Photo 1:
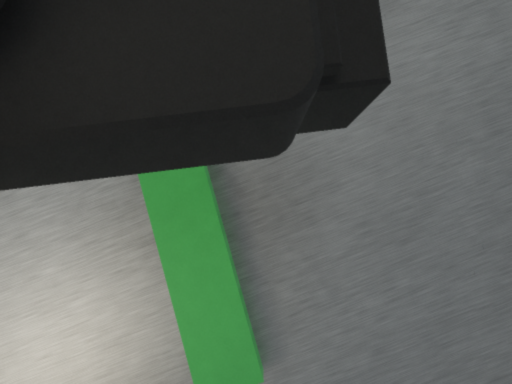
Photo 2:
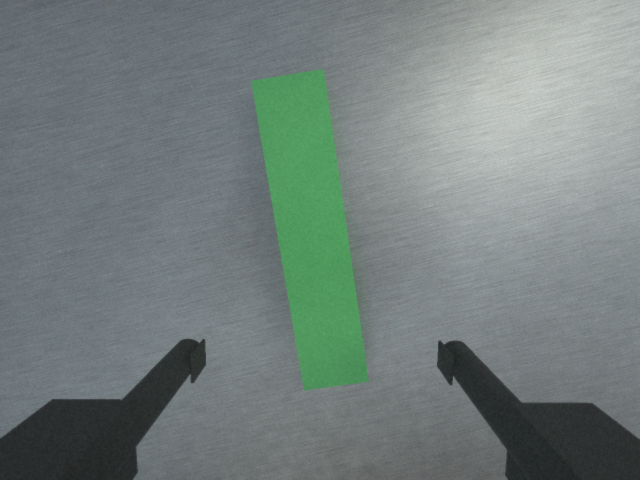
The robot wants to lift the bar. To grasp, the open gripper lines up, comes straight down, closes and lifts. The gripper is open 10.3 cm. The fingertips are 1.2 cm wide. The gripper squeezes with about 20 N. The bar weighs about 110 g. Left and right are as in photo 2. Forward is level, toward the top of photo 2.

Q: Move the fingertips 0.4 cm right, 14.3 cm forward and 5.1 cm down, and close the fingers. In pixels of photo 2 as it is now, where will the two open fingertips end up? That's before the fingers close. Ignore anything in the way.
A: (233, 57) and (424, 57)

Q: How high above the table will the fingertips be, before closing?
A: 0.7 cm

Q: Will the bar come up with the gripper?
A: No

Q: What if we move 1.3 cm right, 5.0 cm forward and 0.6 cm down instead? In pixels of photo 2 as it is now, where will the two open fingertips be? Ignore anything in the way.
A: (235, 238) and (467, 239)

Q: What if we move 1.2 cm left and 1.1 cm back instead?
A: (179, 374) and (409, 375)

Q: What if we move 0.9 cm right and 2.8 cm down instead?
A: (240, 327) and (435, 328)

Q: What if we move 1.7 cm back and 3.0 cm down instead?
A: (226, 356) and (417, 357)

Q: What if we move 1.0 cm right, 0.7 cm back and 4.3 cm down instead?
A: (248, 328) and (428, 329)

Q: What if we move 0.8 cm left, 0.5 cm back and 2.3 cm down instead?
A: (205, 341) and (406, 342)

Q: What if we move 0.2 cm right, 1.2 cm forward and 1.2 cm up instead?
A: (200, 338) and (454, 339)
